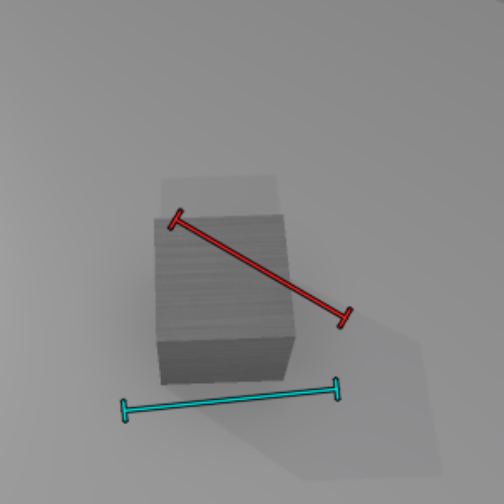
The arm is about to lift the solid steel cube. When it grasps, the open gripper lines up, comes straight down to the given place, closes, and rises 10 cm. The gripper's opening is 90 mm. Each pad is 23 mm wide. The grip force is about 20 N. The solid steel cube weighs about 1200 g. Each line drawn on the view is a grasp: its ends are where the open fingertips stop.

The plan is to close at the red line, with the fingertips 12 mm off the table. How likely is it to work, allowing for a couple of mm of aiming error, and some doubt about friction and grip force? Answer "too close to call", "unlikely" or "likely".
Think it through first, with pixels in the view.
Open fingertips: [175, 219] and [345, 317]
Way in: clear.
The fingers overlap it by 41 mm from their tips.
They meet a corner or a slope.
That's too steep for friction to hold.
Answer: unlikely
